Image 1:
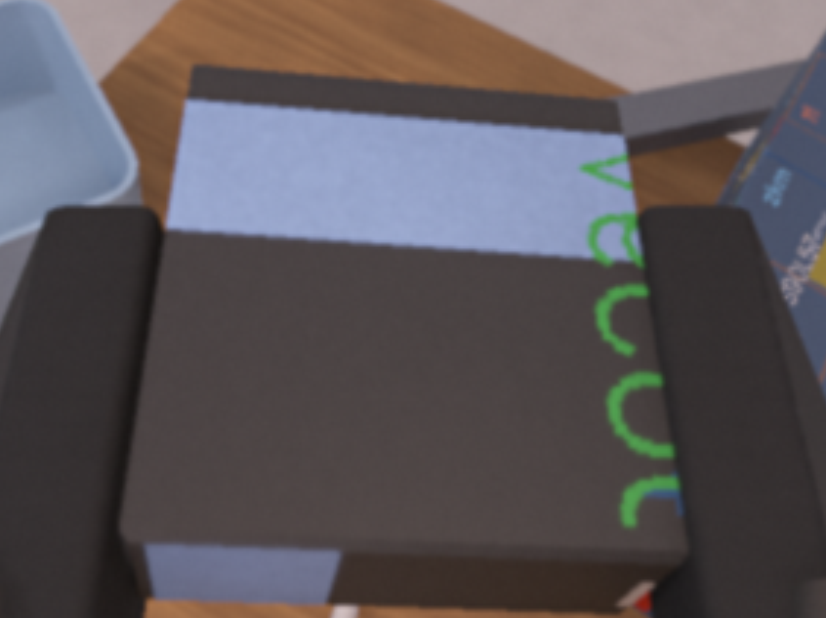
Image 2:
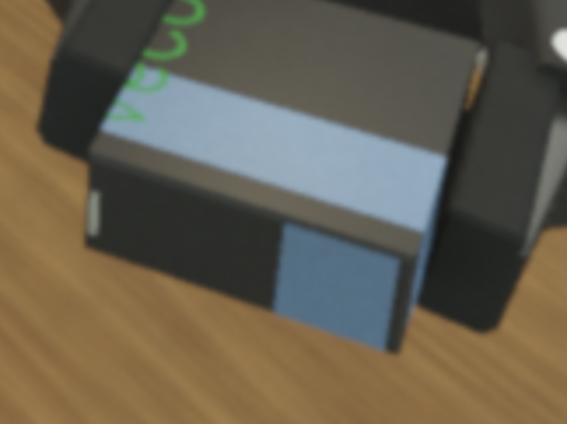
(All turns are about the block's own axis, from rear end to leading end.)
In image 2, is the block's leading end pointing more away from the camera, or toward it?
Toward
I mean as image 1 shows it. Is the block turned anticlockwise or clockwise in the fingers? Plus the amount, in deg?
7.6° clockwise
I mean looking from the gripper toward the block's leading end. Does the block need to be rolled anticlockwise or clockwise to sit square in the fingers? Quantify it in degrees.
7.6° anticlockwise
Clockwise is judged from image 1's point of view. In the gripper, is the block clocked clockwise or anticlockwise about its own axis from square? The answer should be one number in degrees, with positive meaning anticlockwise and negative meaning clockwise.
-7.6
